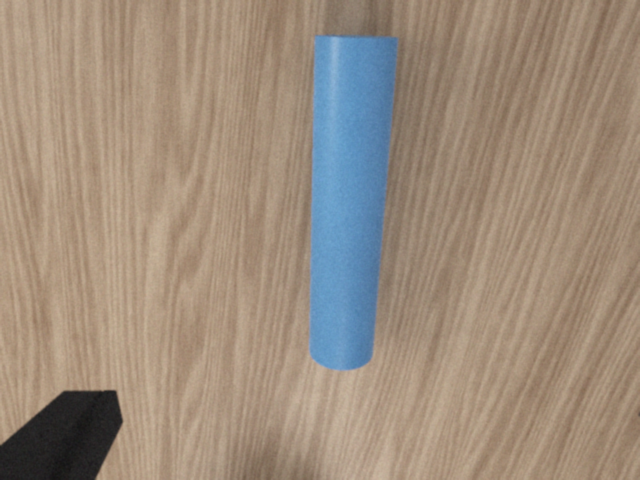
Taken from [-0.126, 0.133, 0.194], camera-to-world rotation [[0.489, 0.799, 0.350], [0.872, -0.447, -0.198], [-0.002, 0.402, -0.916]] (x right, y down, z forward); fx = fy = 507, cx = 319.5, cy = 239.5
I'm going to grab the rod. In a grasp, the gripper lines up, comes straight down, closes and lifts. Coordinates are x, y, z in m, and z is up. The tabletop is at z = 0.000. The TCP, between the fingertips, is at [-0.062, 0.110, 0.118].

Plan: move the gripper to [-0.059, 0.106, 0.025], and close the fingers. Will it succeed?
No

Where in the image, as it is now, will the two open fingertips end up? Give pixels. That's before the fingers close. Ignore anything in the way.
[209, 234] and [483, 229]

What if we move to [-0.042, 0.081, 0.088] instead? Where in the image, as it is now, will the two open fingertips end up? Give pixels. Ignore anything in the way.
[122, 418] and [489, 414]

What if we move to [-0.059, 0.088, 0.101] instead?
[77, 400] and [505, 394]

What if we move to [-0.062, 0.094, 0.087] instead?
[114, 343] and [506, 338]
